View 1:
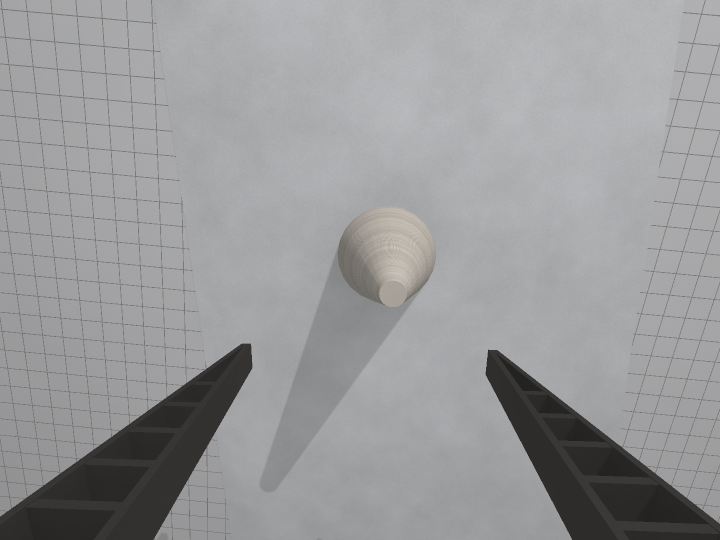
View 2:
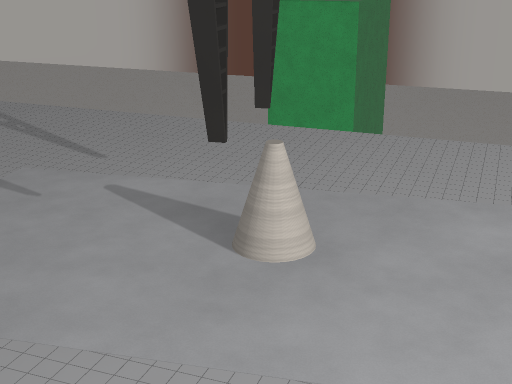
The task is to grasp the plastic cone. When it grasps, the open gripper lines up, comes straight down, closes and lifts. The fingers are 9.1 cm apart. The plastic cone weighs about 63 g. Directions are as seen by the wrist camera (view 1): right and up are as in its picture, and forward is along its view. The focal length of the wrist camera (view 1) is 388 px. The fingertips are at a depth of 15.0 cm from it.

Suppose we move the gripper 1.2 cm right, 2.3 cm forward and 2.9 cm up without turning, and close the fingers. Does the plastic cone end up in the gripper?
Yes

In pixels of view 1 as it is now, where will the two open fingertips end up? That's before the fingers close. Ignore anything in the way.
[292, 280] and [496, 284]

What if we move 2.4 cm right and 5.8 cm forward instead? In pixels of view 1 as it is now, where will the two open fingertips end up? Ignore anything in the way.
[325, 332] and [495, 336]

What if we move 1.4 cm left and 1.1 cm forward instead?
[224, 349] and [442, 355]

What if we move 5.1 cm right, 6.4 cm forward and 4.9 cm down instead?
[376, 417] and [541, 422]

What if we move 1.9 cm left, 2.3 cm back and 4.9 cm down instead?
[176, 518] and [452, 529]
